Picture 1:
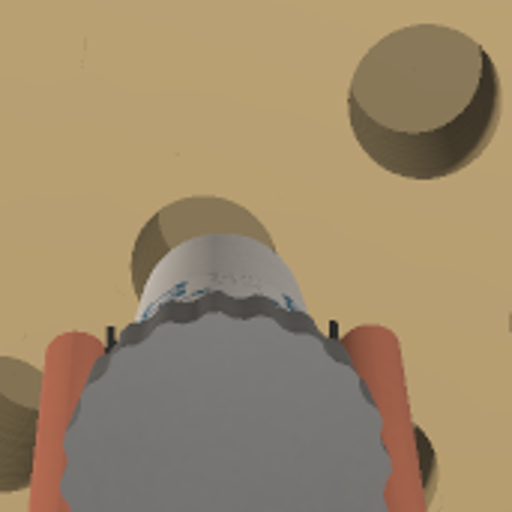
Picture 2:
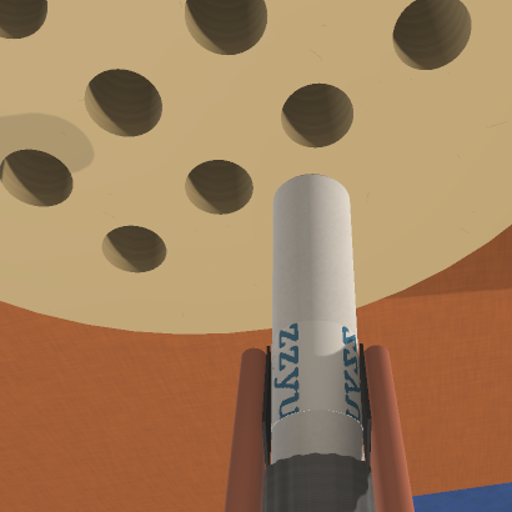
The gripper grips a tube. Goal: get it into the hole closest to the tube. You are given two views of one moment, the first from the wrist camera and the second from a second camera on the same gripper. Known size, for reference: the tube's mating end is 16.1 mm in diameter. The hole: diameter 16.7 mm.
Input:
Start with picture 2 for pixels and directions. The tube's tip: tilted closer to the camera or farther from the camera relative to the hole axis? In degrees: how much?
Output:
6 degrees closer

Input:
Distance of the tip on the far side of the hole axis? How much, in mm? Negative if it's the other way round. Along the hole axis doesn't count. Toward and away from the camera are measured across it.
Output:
+1.1

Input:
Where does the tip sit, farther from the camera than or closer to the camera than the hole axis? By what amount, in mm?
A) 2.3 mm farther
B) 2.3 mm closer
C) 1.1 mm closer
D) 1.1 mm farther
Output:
D

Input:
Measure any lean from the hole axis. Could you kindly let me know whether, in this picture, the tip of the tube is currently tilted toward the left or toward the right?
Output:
The tip is tilted toward the right.

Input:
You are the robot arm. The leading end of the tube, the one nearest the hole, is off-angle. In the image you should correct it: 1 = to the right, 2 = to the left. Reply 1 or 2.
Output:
2
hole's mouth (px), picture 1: (204, 269)
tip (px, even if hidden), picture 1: (221, 313)
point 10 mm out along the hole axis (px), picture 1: (198, 290)
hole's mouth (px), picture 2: (317, 116)
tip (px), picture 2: (311, 199)
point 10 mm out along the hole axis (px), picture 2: (321, 144)
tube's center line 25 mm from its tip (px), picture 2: (313, 295)
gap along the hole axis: 26.3 mm
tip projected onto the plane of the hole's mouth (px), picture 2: (301, 123)
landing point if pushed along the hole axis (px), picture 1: (236, 256)
